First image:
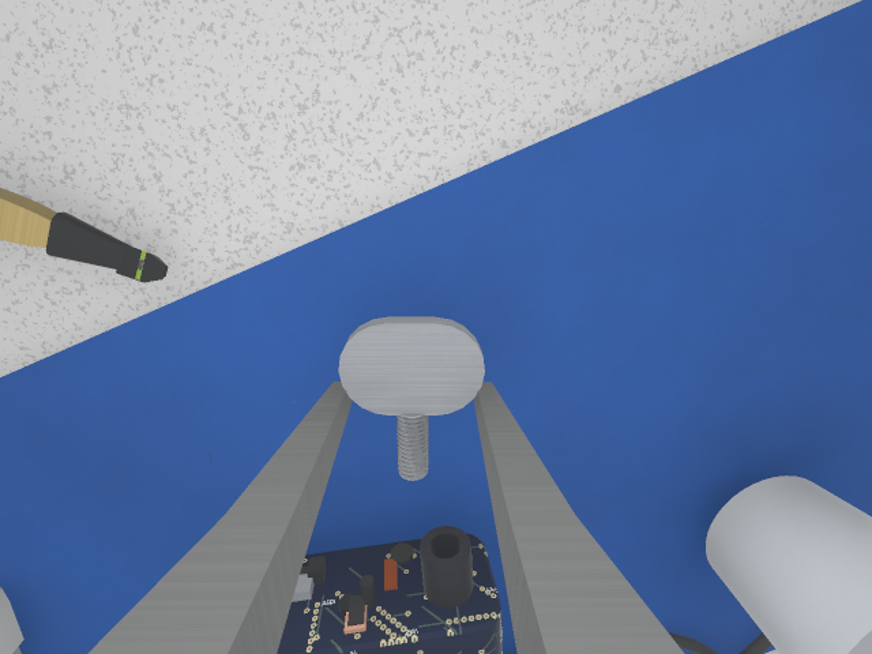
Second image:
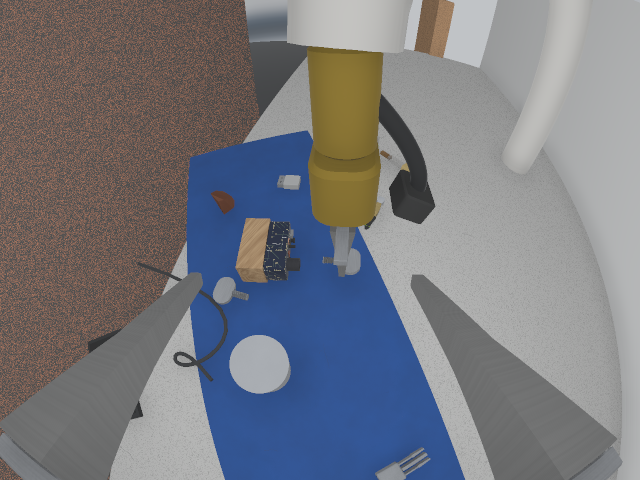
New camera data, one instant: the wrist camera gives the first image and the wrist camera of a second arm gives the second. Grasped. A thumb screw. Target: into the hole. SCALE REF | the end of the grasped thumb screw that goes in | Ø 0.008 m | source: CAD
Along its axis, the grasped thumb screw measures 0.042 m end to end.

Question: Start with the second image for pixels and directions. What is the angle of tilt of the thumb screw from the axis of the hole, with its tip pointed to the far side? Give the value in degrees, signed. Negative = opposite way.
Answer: +5

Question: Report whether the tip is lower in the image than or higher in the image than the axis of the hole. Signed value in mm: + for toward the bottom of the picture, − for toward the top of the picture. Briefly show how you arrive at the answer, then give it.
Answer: Tip at (323, 259), hole at (299, 264)
Gap along the axis ≈ 25.5 mm
Pushed straight in, it lands at (300, 259)
Its miss has a component of 5.2 px toward the top of the picture
Scale that way ≈ 0.9 px/mm
Offset = 5.2 / 0.9 = 5.8 mm
=> -5.8

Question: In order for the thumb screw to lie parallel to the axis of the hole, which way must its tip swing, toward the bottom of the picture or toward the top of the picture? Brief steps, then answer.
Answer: Tip at (323, 259)
30 mm back along its center line: (349, 261)
If it were straight, that would be at (349, 260)
The difference has a component of 0.9 px toward the bottom of the picture
At about 0.9 px/mm, that's 0.9 / 0.9 = 1.0 mm
Its back end leans asin(1.0 / 30) = 2° that way, so its tip points toward the top of the picture
=> Down

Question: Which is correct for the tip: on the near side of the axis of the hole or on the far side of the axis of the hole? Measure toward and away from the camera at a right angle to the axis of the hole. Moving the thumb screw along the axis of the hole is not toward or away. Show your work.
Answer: The second image: tip at (323, 259), hole at (299, 264)
The first image: tip at (413, 471), hole at (445, 545)
Let g be the gap along the axis, d the offset away from the second image's camera, and s the offset downward in the second image
s ≈ -5.8 mm
In the second image it looks 25.7 mm out along the axis: 1.0 g + 0.08 d = 25.7
In the first image it looks -6.8 mm across the axis (right is positive): -0.55 d + 0.84 s = -6.8
Solving: g = 25.4 mm, d = 3.5 mm
=> Far side

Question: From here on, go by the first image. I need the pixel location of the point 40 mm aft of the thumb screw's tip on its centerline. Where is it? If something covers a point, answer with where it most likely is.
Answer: (412, 327)

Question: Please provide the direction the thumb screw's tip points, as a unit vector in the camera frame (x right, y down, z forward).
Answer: [-0.01, 0.94, 0.35]

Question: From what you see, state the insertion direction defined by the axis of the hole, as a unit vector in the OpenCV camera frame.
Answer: [0.07, 0.95, 0.30]

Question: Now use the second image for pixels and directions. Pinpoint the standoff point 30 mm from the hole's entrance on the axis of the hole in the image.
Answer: (327, 265)

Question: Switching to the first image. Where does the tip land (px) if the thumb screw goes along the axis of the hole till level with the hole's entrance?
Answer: (421, 548)
